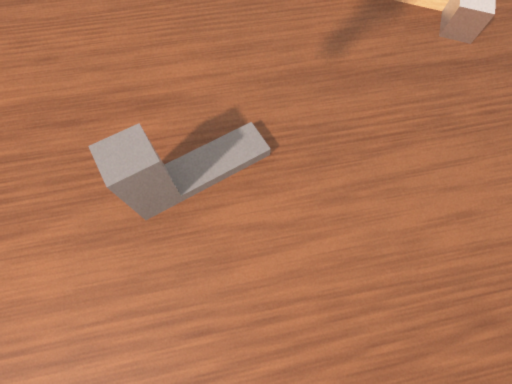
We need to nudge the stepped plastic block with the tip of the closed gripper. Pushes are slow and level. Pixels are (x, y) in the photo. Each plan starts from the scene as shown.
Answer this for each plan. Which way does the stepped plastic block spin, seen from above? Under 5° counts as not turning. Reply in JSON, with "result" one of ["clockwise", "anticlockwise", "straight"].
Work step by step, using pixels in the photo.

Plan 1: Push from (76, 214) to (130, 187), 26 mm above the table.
Center of mass: (166, 171)
The line of the push goes through the center of mass.
That leaves almost no lever to turn it.
Answer: {"result": "straight"}

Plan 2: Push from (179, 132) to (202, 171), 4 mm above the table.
Center of mass: (166, 171)
Looking along the push, its line passes 23 mm left of the center of mass.
Pushing on the left turns it clockwise.
Answer: {"result": "clockwise"}

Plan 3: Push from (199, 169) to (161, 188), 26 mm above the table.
Center of mass: (166, 171)
Looking along the push, its line passes 12 mm left of the center of mass.
Pushing on the left turns it clockwise.
Answer: {"result": "clockwise"}
